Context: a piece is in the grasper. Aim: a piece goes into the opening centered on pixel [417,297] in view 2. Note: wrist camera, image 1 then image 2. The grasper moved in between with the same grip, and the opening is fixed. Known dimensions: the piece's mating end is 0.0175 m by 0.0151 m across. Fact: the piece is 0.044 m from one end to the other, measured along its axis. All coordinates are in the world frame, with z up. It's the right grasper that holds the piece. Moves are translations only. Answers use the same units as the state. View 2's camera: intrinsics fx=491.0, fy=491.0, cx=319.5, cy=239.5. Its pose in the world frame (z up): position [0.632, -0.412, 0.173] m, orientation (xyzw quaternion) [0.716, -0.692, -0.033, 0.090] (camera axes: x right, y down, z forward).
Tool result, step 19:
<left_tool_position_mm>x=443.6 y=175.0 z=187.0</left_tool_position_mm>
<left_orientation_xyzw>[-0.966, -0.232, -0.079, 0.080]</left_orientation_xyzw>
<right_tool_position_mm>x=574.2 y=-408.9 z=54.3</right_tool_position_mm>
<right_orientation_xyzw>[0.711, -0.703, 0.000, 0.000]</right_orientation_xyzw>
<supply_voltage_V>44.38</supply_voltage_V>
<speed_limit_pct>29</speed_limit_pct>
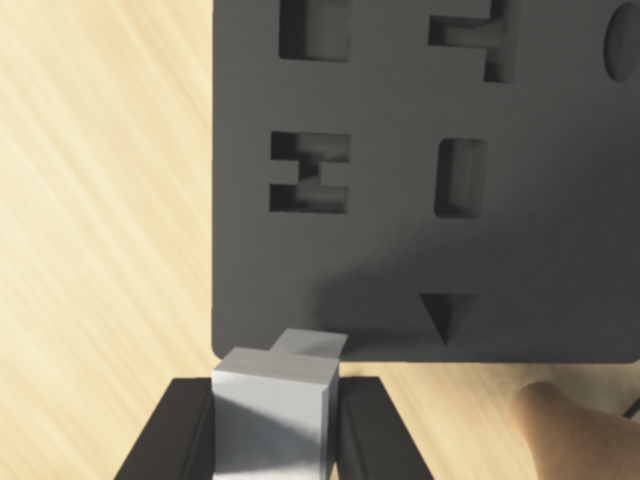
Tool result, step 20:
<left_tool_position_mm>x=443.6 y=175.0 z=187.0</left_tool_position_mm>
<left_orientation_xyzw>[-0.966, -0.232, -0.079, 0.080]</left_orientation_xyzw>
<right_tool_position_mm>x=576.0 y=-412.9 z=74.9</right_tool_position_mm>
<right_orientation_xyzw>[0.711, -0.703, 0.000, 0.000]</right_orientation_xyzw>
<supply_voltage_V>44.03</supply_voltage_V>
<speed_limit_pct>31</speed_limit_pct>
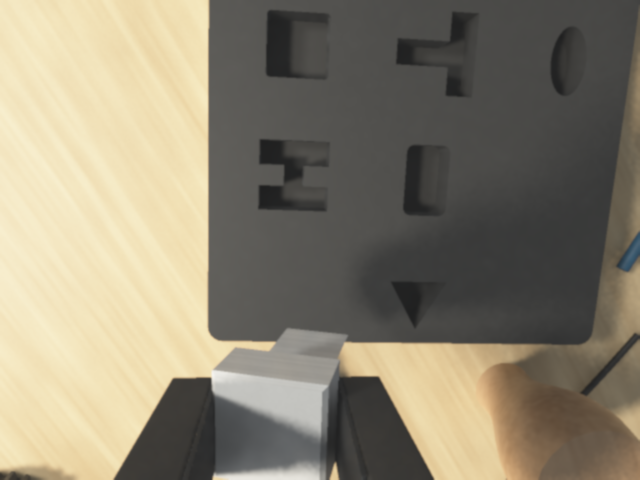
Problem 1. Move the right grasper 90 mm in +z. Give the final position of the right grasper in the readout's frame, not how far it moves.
x=576.0 y=-412.9 z=164.9

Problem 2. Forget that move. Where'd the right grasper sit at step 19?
x=574.2 y=-408.9 z=54.3
